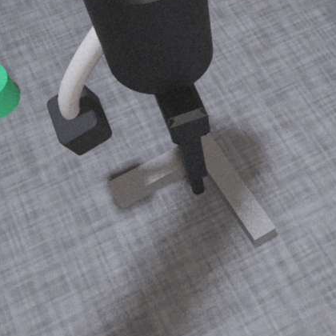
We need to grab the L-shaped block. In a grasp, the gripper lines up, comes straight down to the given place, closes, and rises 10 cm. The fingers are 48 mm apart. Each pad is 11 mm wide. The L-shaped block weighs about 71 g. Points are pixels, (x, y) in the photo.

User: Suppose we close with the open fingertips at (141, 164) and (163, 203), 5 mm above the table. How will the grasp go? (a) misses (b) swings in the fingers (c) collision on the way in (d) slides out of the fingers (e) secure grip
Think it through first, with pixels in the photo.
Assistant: Way in: clear.
The fingers overlap it by 12 mm from their tips.
Width at the pads: 21 mm
Once gripped, the pads press on it head-on.
Weight: about 71 g
Center of mass: (199, 182), 48 mm horizontally from the middle of where it's gripped
The pads can hold that.
Answer: e
